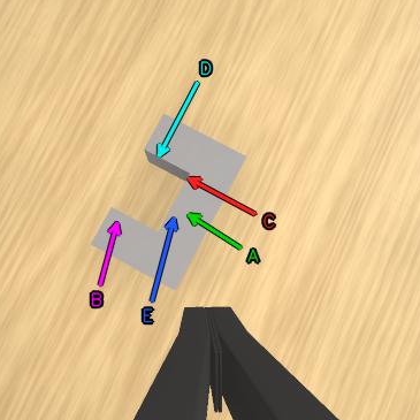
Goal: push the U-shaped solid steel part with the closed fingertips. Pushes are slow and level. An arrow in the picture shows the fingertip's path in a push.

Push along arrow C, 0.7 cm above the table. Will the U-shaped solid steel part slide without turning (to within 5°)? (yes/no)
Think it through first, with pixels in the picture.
The push goes from (254, 213) to (189, 179).
In the picture, it goes mostly left.
The center of mass is at (175, 206).
The push's line passes above the center of mass.
Pushing left, above the center of mass, turns it counterclockwise.
Answer: no
